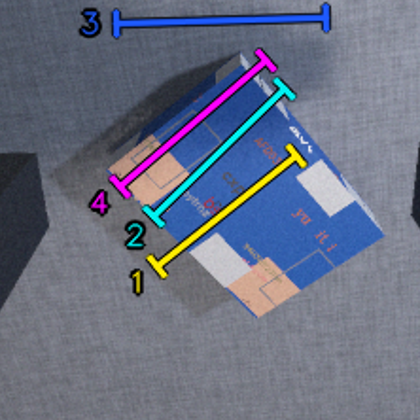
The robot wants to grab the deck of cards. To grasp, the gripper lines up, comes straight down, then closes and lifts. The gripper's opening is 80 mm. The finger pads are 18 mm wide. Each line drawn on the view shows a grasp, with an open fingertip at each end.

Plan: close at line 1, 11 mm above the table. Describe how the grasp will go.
A finger hits the deck of cards on the way in.
